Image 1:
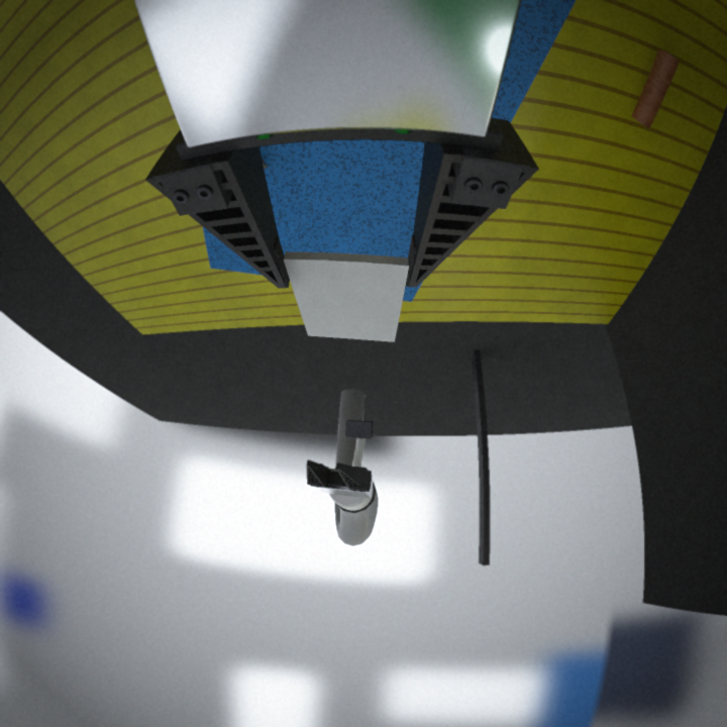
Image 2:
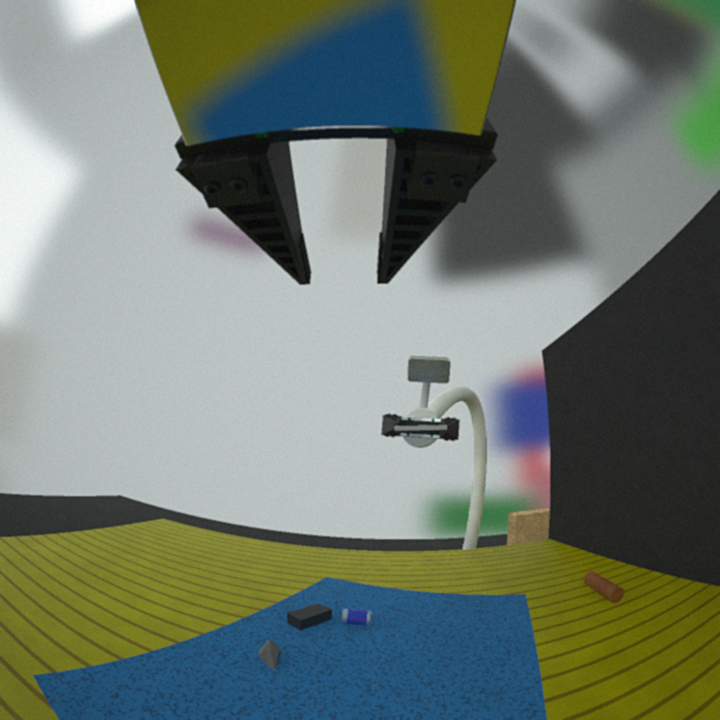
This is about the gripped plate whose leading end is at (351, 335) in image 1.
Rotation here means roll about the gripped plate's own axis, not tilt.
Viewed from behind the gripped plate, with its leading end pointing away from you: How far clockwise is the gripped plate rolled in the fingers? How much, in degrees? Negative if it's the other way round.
4.7
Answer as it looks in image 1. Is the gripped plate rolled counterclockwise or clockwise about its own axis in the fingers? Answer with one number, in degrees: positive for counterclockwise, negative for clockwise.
-4.7
